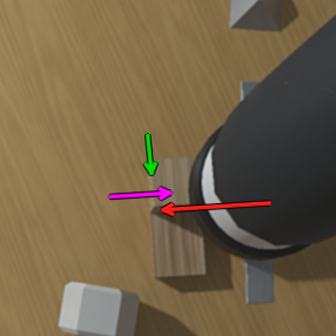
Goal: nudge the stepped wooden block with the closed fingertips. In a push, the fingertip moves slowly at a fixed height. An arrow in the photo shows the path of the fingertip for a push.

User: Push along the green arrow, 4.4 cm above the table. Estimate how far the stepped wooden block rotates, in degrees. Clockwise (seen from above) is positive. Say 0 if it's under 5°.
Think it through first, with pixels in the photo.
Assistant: The push goes from (147, 135) to (151, 173).
In the photo, it goes mostly down.
The center of mass is at (176, 200).
The push's line passes left of the center of mass.
Pushing down, left of the center of mass, turns it counterclockwise.
Answer: -10
